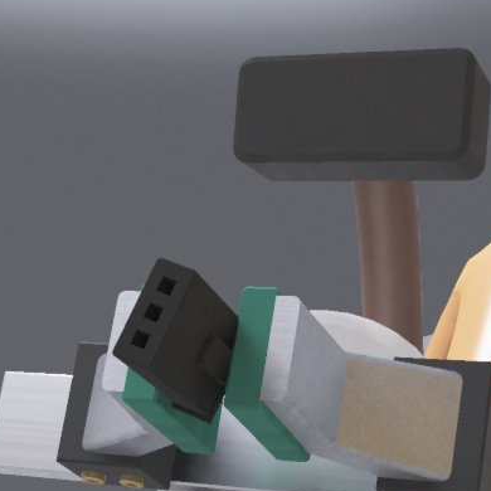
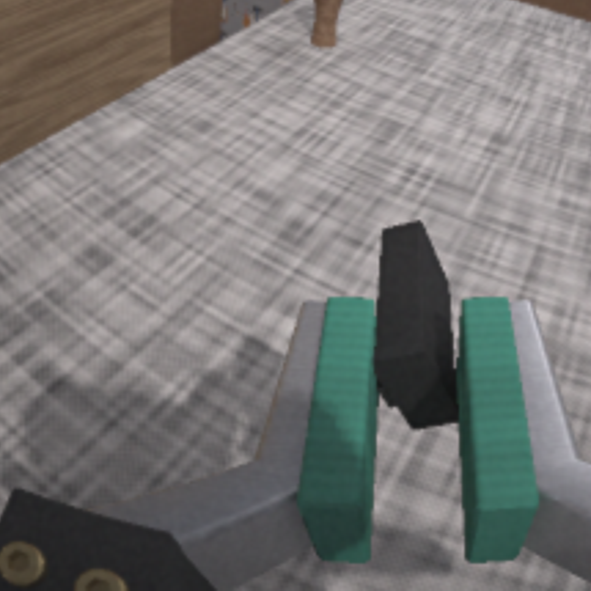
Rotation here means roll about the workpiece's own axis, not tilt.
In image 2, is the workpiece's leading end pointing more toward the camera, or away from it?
Away
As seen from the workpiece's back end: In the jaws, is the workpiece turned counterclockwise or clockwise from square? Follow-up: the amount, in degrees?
18° counterclockwise
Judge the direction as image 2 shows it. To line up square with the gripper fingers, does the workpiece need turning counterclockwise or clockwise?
Clockwise
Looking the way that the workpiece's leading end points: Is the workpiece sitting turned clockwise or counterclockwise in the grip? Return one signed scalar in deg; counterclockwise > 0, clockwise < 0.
+18
